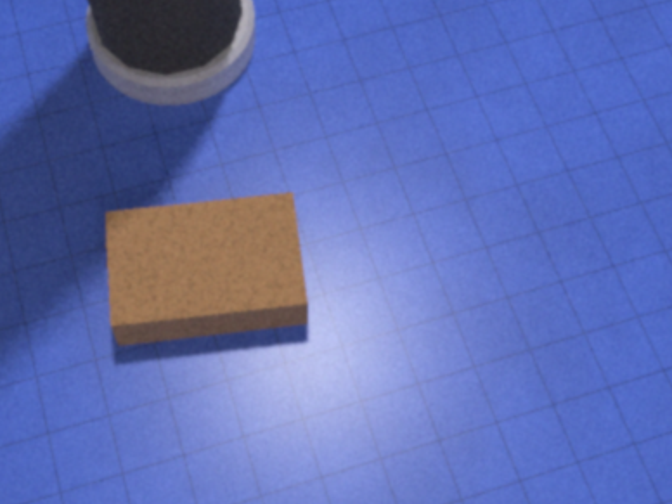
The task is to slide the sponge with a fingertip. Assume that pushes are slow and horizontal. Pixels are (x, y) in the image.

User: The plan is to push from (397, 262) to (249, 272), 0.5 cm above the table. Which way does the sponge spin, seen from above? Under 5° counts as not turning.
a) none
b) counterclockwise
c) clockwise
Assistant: a
